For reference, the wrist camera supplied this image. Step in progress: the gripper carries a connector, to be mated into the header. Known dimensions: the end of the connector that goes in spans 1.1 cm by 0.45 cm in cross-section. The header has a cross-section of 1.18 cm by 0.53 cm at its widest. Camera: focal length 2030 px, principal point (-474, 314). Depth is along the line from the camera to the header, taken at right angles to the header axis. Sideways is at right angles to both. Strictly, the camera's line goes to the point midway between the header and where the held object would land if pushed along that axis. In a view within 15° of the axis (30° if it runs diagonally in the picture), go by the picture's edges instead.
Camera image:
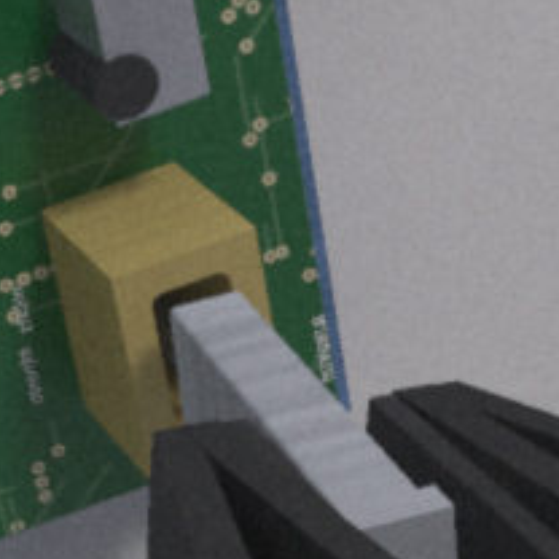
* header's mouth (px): (204, 360)
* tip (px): (212, 373)
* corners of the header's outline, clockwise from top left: (149, 297), (228, 268), (256, 421), (180, 449)
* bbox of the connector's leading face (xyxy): [167, 287, 255, 454]
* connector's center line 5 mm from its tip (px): (243, 411)
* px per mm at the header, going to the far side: 12.7
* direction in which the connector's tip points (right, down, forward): [-0.07, -0.44, 0.90]
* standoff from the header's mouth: 3.1 mm
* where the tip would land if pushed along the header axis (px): (190, 351)
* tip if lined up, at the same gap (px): (226, 382)
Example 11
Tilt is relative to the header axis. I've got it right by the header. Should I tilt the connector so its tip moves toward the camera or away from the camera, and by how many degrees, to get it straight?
Tip toward the camera, 2°
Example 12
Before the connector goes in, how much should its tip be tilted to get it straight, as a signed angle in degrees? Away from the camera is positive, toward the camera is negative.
-2°
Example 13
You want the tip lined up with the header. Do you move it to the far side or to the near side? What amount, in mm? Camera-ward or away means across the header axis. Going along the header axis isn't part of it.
far side, 1.2 mm
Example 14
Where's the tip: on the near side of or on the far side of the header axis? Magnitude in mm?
near side, 1.2 mm
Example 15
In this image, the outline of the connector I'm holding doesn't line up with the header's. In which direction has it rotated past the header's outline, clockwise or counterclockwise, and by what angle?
Clockwise, 3°.
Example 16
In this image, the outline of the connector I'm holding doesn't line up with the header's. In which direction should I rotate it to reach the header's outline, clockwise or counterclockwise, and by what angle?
Counterclockwise, 3°.
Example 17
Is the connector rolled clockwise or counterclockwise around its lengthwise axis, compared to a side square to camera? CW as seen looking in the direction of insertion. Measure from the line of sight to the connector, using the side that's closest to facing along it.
clockwise
